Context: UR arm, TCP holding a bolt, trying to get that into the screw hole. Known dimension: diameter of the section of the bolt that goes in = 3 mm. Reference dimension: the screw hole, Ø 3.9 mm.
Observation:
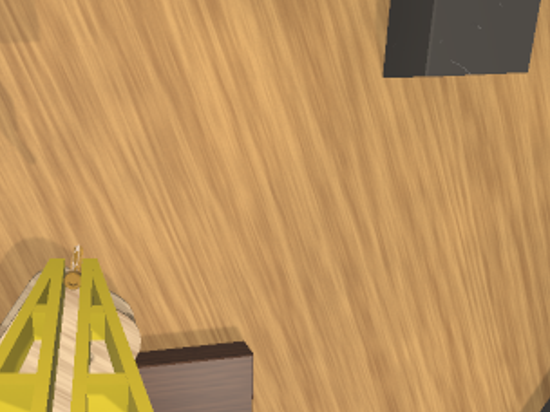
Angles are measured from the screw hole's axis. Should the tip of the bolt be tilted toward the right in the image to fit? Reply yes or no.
no
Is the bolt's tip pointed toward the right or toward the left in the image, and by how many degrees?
Toward the right, 5°
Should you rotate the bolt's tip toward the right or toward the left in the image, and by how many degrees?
Toward the left, 5°
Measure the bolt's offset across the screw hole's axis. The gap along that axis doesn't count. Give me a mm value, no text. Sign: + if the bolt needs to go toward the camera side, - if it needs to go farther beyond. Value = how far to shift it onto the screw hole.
-44.8
